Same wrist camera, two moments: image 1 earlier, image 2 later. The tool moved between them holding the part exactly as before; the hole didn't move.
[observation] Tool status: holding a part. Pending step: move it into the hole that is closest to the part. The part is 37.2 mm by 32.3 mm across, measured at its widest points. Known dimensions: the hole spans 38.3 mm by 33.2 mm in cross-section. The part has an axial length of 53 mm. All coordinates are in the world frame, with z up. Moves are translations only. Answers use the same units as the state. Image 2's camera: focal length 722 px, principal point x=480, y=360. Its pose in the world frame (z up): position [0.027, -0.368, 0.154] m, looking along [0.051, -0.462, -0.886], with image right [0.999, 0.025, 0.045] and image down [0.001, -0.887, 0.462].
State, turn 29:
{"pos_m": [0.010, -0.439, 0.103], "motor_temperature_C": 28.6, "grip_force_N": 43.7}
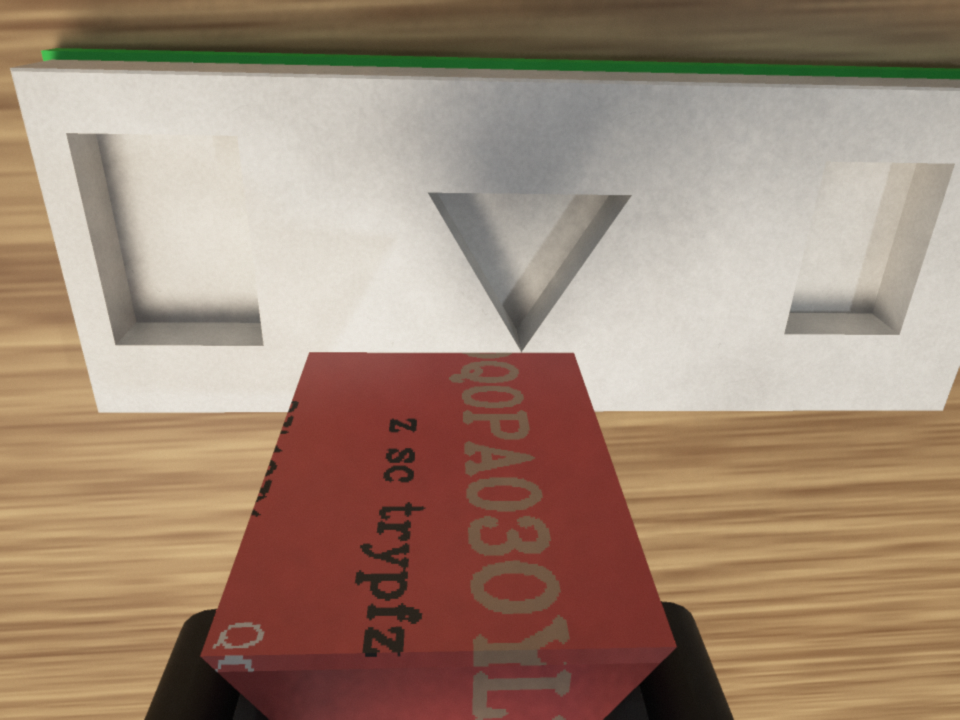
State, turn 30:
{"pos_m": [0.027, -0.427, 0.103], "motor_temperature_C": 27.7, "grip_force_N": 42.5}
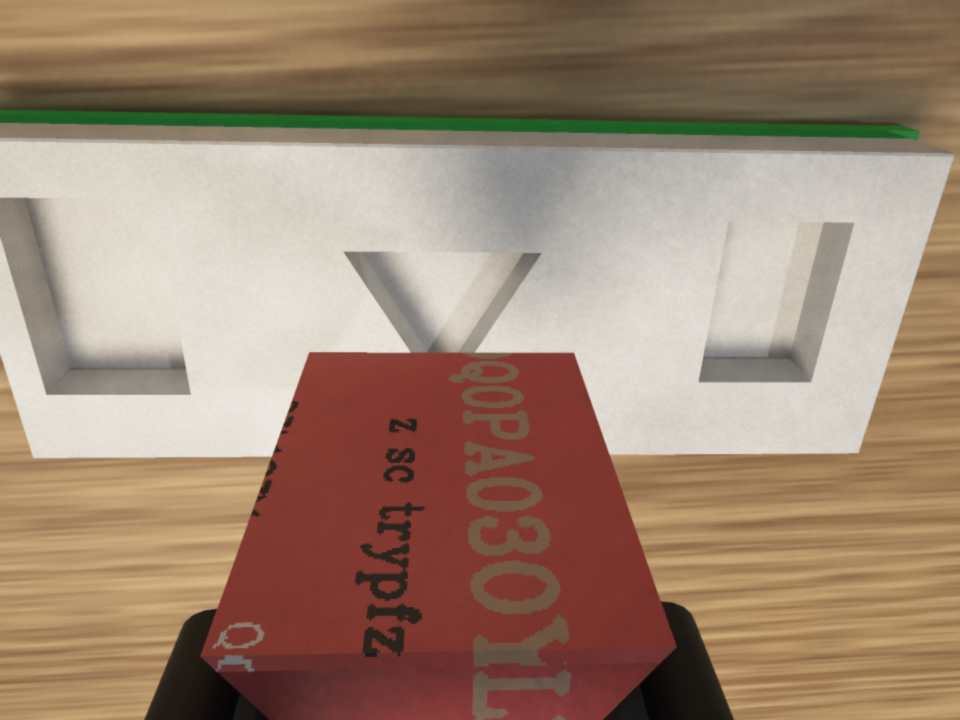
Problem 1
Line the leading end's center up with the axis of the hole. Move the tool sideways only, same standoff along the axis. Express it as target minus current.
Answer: [0.000, 0.000, 0.000]
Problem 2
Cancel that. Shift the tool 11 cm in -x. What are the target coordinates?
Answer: [-0.083, -0.427, 0.103]
